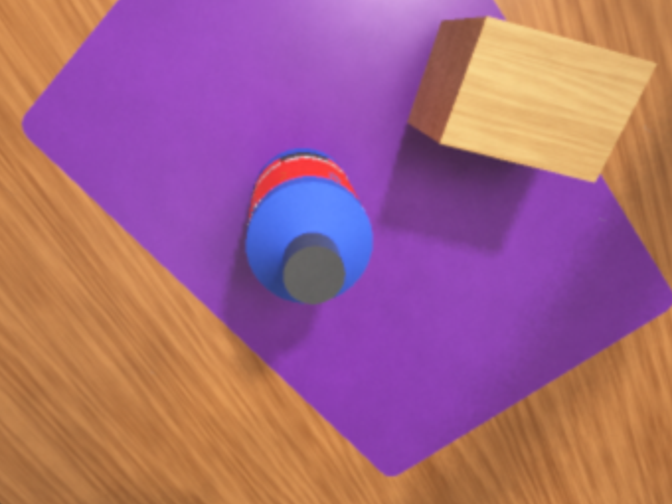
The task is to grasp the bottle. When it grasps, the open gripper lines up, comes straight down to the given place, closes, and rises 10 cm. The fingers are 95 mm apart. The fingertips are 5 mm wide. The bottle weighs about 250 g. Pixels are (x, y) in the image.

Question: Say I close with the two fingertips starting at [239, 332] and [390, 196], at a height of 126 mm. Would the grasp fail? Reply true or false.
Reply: false
